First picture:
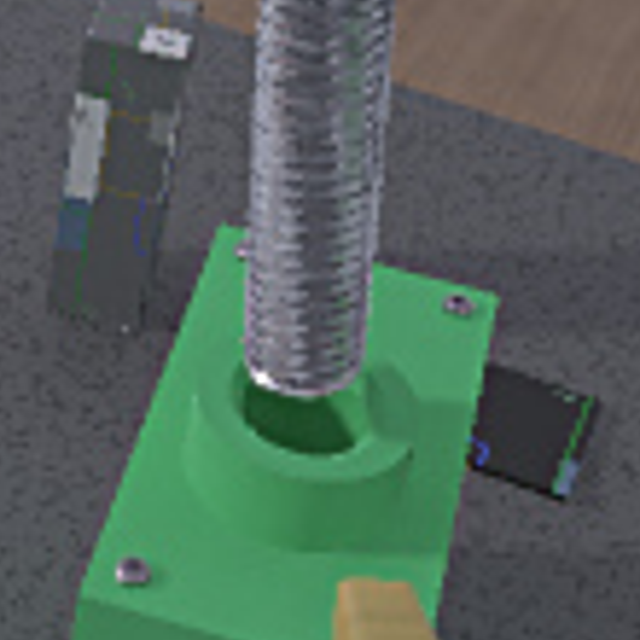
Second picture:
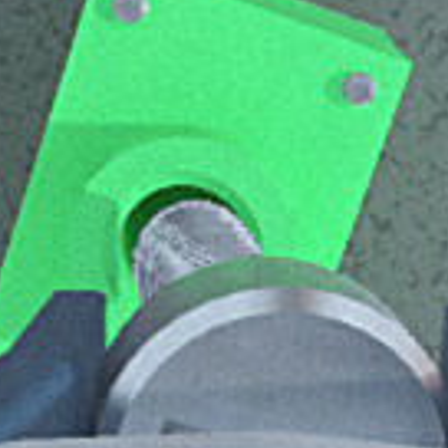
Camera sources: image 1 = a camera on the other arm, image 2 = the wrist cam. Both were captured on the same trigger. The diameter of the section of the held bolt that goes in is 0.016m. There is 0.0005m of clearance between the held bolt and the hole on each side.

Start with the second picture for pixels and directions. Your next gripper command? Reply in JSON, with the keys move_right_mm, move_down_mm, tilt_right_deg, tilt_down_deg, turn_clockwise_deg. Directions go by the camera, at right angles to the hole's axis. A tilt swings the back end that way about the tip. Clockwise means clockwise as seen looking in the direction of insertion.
{"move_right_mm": -1.9, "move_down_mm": 0.0, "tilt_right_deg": -6, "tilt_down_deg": -1, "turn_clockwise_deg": 0}
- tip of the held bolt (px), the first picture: [302, 359]
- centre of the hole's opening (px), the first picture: [308, 399]
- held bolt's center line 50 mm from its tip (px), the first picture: [325, 35]
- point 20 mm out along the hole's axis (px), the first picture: [334, 282]
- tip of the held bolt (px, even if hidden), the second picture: [195, 262]
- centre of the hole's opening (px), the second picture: [182, 252]
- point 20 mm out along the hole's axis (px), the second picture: [175, 283]
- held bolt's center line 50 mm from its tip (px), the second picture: [235, 362]
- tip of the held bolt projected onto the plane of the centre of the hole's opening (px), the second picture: [196, 252]
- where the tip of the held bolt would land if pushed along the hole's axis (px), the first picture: [294, 399]

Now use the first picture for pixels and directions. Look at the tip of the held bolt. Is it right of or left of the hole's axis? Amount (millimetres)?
left, 1.8 mm

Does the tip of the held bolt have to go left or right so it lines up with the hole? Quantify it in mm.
right, 1.8 mm

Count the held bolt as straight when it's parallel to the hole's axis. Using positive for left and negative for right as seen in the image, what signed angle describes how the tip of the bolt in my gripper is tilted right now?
-6°

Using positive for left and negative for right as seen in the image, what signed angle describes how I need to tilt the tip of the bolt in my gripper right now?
6°
